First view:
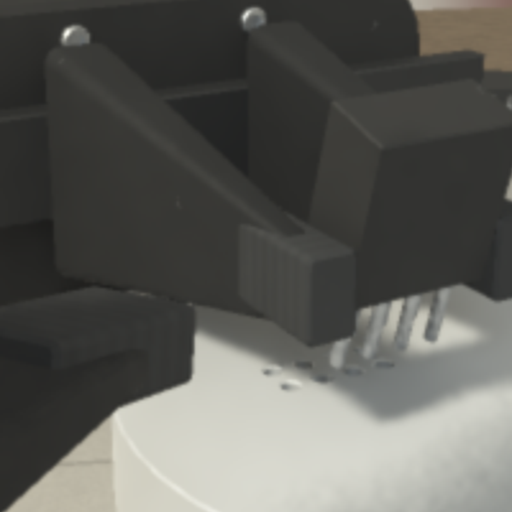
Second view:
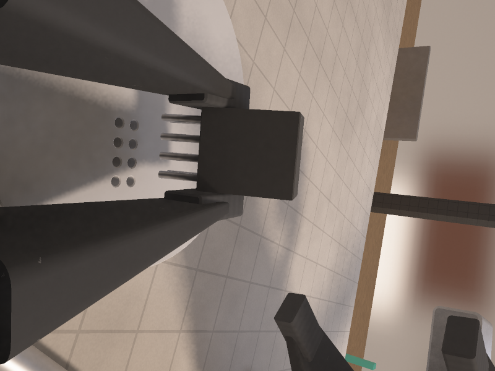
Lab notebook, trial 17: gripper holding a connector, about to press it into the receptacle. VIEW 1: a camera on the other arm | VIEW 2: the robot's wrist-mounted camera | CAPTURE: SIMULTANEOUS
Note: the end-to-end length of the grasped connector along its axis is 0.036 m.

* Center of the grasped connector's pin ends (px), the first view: (374, 338)
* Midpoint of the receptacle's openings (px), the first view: (328, 367)
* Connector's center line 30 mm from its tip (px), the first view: (419, 155)
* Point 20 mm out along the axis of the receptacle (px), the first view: (330, 235)
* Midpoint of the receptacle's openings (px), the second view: (125, 152)
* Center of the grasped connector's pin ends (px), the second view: (165, 146)
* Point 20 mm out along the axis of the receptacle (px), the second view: (183, 157)
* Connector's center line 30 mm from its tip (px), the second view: (273, 154)
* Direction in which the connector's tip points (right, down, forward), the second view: [-0.97, -0.09, 0.22]
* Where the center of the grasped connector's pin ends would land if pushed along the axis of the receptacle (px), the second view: (146, 145)
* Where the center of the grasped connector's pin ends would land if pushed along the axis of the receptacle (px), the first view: (373, 384)
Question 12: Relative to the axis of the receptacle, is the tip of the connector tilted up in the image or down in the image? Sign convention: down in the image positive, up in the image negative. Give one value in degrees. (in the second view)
-1
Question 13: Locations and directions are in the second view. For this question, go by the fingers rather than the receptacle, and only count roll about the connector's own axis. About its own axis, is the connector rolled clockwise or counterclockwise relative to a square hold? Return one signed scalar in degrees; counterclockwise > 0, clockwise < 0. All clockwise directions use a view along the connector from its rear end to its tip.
0
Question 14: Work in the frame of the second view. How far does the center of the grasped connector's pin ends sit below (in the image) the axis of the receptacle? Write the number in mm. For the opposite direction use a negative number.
-3
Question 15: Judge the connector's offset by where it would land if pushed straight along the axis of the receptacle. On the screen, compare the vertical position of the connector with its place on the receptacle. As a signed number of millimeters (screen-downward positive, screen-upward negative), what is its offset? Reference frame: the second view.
-3 mm
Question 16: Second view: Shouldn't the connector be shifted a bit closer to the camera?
Yes
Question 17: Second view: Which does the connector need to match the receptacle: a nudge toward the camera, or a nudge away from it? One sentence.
It needs a nudge toward the camera.
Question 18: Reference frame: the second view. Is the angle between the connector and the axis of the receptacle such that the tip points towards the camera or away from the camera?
Towards
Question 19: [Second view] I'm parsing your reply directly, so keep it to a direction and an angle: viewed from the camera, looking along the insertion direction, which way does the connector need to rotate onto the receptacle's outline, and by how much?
clockwise 2°
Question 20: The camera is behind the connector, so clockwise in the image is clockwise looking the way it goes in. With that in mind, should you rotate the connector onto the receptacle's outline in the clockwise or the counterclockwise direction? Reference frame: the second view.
Rotate it in the clockwise direction.
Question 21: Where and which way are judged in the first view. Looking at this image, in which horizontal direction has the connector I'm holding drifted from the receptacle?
To the right.
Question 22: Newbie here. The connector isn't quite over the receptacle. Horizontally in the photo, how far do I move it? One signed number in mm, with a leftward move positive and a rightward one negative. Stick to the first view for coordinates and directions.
+6 mm
